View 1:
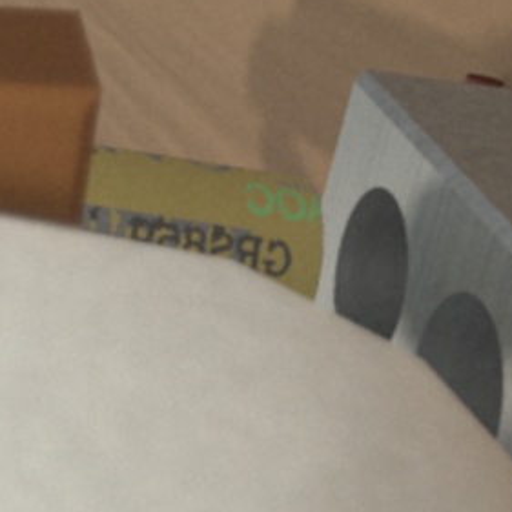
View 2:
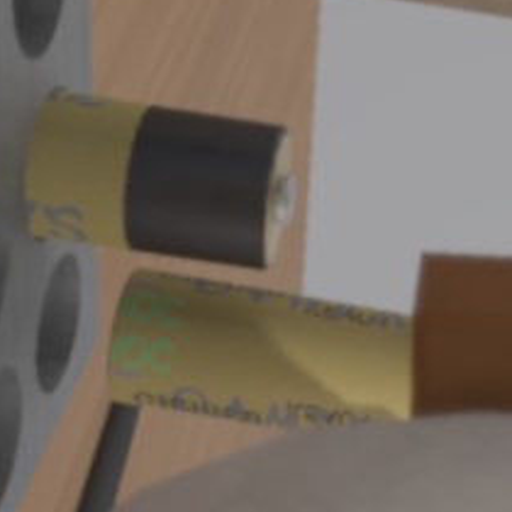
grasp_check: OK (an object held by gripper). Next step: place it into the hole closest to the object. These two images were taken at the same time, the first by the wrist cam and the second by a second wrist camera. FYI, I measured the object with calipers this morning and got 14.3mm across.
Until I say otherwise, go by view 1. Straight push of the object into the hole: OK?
Yes. It's lined up and straight, so push it straight in.
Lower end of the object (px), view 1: (291, 263)
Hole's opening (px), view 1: (369, 276)
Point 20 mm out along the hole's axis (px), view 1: (135, 246)
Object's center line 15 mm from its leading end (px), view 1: (116, 236)
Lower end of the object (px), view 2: (124, 333)
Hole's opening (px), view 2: (59, 323)
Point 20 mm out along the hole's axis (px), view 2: (250, 351)
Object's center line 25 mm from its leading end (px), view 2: (359, 373)
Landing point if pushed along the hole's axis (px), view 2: (59, 323)
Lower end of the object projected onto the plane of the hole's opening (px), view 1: (369, 273)
